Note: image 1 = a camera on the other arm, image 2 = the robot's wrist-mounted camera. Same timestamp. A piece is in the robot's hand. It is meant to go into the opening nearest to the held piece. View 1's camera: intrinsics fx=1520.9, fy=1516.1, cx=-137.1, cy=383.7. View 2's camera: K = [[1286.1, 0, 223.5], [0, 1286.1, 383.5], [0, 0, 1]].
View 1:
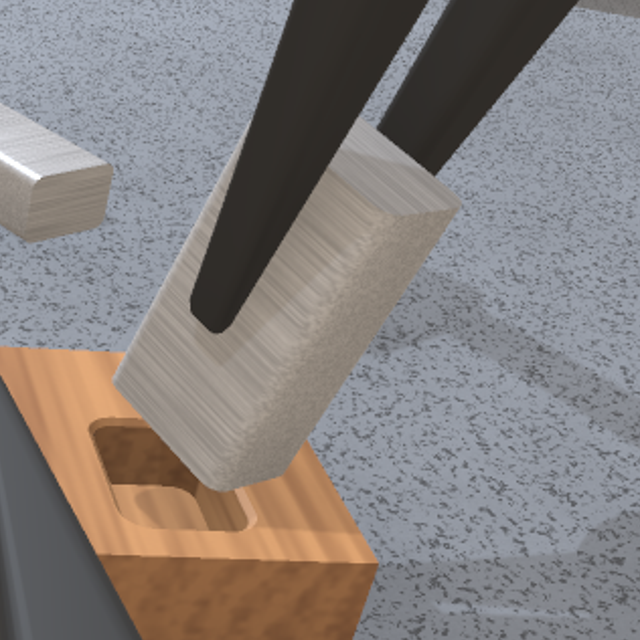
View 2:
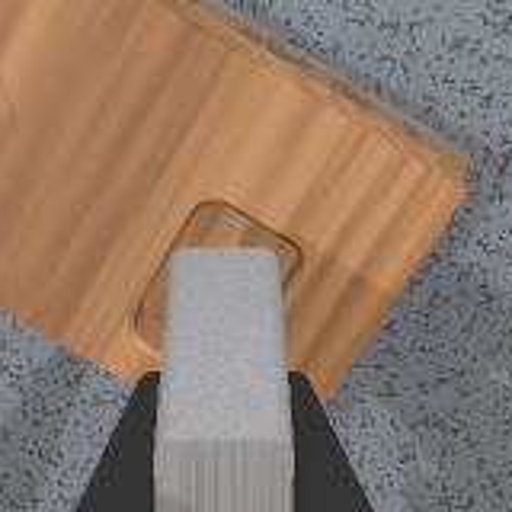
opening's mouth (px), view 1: [169, 471]
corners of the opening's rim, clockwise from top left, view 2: [205, 196], [307, 256], [223, 390], [125, 334]
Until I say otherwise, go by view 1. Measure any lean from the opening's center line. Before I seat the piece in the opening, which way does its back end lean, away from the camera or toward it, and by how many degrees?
Toward the camera, by 4 degrees.
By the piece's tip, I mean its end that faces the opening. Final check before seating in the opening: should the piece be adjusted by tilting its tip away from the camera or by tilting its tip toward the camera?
It should be adjusted by tilting its tip 4° toward the camera.
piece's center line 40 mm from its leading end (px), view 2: [223, 482]
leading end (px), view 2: [223, 319]
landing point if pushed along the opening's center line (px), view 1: [185, 471]
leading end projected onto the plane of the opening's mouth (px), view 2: [228, 302]
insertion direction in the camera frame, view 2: [0.09, -0.36, 0.93]
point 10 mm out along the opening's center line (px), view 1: [183, 414]
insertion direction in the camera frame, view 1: [-0.10, 0.85, 0.52]
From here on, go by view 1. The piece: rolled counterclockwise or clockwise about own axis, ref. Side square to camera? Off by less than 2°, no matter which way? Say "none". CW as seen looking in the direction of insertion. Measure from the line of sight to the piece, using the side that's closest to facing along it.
clockwise
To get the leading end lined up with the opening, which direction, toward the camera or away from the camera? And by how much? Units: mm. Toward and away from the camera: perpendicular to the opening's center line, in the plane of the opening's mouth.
toward, 1.1 mm
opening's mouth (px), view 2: [214, 296]
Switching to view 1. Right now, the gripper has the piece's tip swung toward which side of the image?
Left
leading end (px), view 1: [197, 424]
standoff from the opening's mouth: 8.4 mm
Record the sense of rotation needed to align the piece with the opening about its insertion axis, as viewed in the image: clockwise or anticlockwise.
clockwise
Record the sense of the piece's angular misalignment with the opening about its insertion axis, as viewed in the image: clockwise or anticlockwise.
anticlockwise
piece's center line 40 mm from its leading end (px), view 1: [330, 201]
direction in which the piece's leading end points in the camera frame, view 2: [0.00, -0.56, 0.83]
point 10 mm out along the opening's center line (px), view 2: [208, 315]
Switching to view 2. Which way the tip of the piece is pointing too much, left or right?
It points too much to the left.
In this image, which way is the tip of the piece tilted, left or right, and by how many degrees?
Left, 8 degrees
